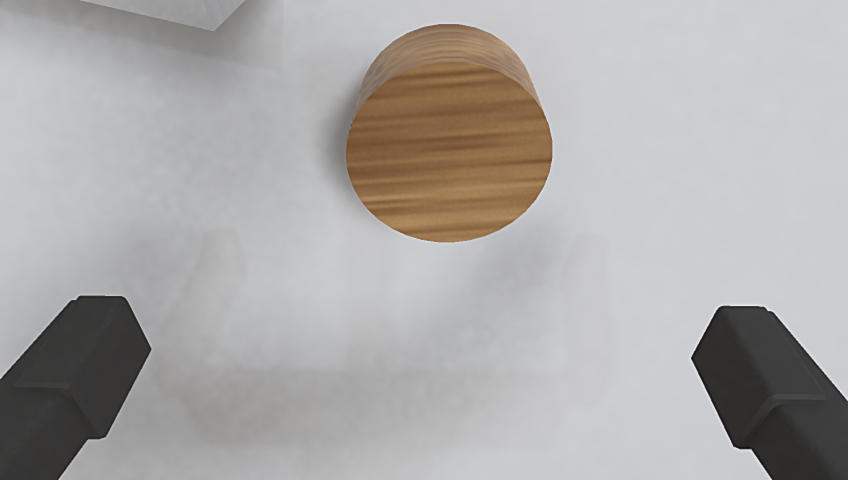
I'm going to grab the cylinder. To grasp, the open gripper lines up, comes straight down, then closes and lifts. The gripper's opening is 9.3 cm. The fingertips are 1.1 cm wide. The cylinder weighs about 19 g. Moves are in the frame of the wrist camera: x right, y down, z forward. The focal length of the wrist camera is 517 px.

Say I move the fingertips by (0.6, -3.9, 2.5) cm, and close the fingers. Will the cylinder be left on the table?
No.

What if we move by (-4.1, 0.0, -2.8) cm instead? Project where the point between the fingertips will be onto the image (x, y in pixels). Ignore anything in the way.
(54, 370)
